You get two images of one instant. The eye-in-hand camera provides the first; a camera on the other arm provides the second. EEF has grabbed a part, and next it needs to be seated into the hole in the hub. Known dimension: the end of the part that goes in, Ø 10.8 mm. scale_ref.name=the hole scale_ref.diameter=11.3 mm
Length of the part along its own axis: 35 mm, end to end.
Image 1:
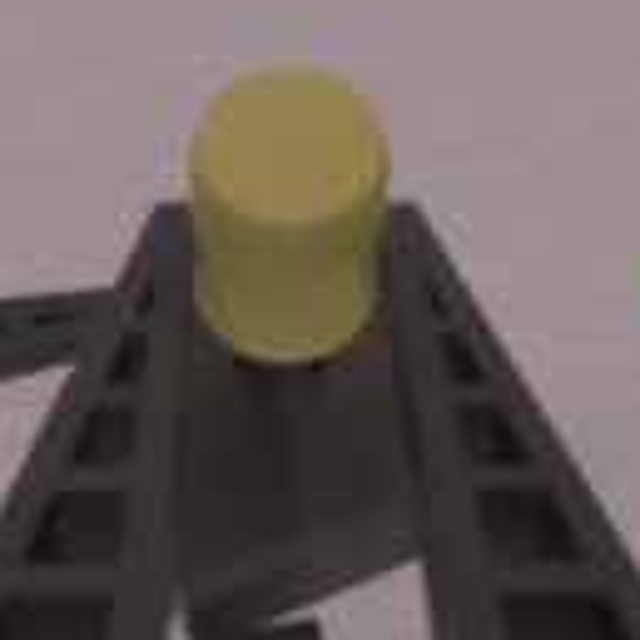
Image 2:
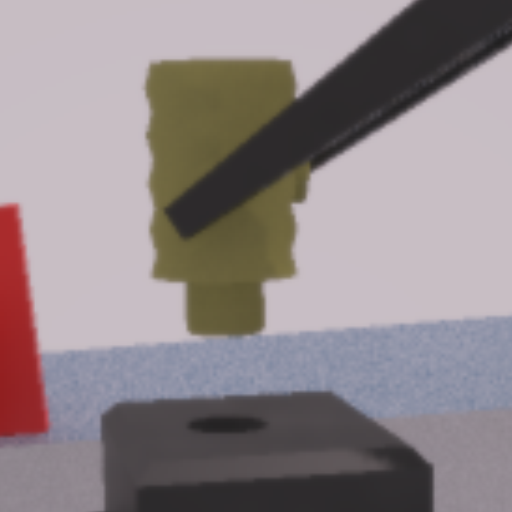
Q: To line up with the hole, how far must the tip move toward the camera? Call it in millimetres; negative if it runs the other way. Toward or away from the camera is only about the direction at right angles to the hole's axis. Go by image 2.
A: 0.0
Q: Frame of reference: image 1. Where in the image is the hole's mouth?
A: (281, 364)
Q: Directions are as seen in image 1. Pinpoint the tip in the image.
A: (283, 313)
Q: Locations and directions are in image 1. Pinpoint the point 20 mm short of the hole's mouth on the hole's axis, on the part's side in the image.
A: (284, 282)
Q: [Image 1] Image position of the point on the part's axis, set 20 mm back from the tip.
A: (287, 222)
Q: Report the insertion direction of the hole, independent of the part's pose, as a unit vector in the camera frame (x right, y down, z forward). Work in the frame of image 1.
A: [-0.02, 0.54, 0.84]
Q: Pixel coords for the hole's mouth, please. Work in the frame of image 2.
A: (227, 424)
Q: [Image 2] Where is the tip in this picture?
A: (225, 331)
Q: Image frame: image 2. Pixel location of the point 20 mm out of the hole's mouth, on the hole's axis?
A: (224, 278)
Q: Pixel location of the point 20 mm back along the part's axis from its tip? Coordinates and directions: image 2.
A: (222, 179)
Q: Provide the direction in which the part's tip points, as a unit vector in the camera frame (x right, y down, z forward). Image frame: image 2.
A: [0.01, 0.96, 0.28]
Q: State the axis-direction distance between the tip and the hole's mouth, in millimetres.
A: 12.9 mm
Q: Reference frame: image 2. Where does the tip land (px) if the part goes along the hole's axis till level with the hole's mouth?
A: (227, 424)
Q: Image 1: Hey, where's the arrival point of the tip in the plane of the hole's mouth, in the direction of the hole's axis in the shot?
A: (281, 364)
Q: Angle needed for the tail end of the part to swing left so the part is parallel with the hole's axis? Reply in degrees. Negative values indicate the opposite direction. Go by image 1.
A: 0
